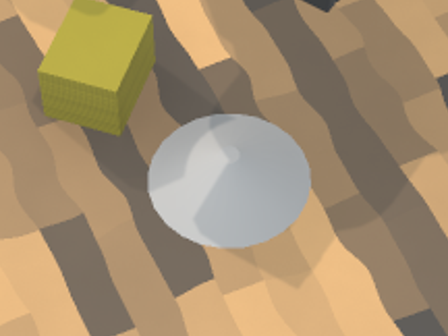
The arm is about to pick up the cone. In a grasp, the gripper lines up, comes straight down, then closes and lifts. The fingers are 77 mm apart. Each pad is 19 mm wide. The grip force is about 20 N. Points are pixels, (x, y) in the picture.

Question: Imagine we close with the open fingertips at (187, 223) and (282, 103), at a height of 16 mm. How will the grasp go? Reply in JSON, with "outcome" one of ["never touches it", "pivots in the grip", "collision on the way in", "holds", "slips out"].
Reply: {"outcome": "slips out"}
